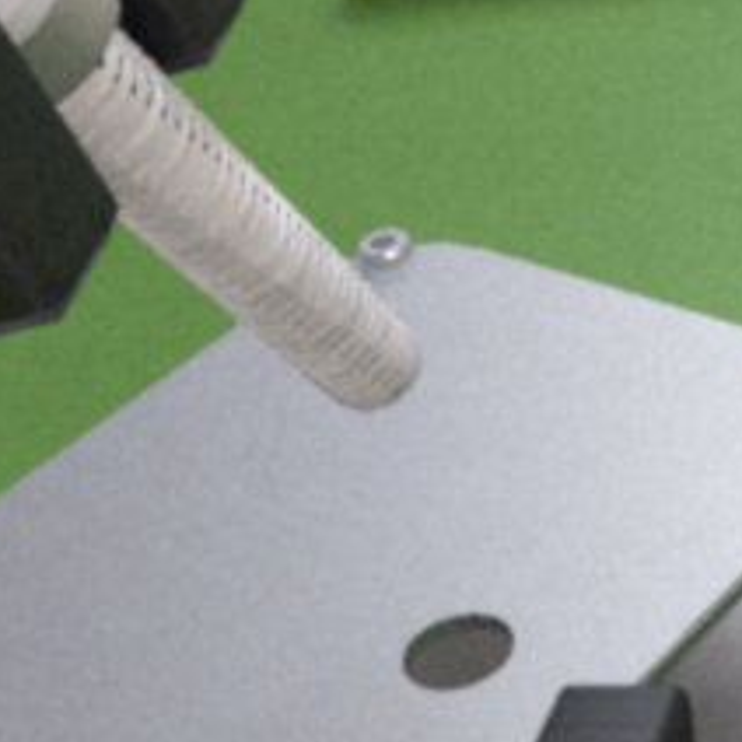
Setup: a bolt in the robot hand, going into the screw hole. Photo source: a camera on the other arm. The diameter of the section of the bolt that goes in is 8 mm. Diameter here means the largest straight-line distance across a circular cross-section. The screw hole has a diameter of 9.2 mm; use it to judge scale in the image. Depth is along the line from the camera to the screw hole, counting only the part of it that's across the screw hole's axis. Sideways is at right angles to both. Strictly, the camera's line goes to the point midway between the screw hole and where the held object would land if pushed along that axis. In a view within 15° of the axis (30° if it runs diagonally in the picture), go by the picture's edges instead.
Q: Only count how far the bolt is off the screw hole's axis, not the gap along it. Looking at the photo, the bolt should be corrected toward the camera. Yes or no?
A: Yes

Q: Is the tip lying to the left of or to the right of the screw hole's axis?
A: Right

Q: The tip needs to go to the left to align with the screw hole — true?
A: Yes

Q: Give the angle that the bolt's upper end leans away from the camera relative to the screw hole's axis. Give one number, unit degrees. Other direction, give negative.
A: -29.9

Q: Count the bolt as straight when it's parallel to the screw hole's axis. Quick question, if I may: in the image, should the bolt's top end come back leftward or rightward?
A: It should come back 13.8° rightward.

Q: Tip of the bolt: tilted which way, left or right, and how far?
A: 13.8° to the right
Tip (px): (372, 363)
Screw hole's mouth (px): (458, 651)
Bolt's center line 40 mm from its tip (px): (92, 104)

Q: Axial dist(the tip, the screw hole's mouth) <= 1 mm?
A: No
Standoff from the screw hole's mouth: 27.2 mm
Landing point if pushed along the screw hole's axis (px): (467, 629)
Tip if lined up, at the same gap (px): (360, 384)
